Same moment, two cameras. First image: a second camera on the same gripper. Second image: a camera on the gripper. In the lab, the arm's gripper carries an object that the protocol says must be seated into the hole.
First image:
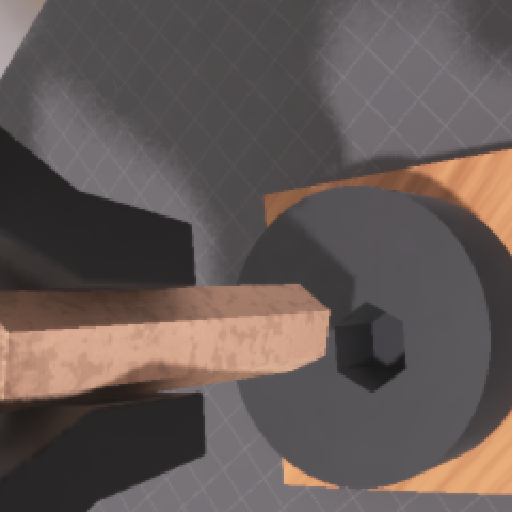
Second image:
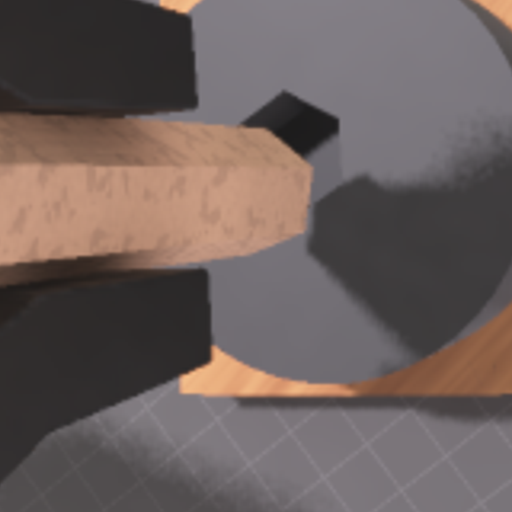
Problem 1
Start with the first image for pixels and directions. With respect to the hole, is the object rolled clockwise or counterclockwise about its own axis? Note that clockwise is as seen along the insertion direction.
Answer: Clockwise

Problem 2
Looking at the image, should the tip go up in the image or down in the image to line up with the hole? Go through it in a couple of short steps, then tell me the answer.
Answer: Tip at (298, 327), hole at (369, 347)
Gap along the axis ≈ 17.2 mm
Pushed straight in, it lands at (351, 322)
Its miss has a component of 26.7 px up in the image
Scale that way ≈ 5.86 px/mm
Offset = 26.7 / 5.86 = 4.6 mm
Answer: Down

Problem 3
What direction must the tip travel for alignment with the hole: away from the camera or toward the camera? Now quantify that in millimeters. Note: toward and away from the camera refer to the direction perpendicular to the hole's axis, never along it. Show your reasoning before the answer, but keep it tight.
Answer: The first image: tip at (298, 327), hole at (369, 347)
The second image: tip at (261, 191), hole at (288, 154)
Let g be the gap along the axis, d the offset away from the first image's camera, and s the offset downward in the first image
s ≈ -4.6 mm
In the first image it looks 10.7 mm out along the axis: 0.48 g + 0.88 d + 0.03 s = 10.7
In the second image it looks 2.8 mm out along the axis: 0.36 g - 0.92 d + 0.13 s = 2.8
Solving: g = 17.1 mm, d = 3.0 mm
Answer: 3.0 mm toward

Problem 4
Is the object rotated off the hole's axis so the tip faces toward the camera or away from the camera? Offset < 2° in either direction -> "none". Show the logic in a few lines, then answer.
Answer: Tip at (298, 327)
50 mm back along its center line: (60, 348)
If it were straight, that would be at (60, 347)
The difference has a component of 0.3 px toward the camera
At about 5.78 px/mm, that's 0.3 / 5.78 = 0.1 mm
Its back end leans asin(0.1 / 50) = 0° that way
Answer: none
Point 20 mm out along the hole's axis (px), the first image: (308, 356)
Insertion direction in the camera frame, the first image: [0.76, -0.02, 0.65]
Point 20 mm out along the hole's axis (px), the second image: (221, 153)
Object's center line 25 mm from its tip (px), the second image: (158, 195)
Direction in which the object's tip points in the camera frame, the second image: [0.58, 0.04, 0.82]
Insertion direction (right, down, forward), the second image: [0.58, 0.03, 0.82]
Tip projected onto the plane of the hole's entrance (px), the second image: (314, 189)
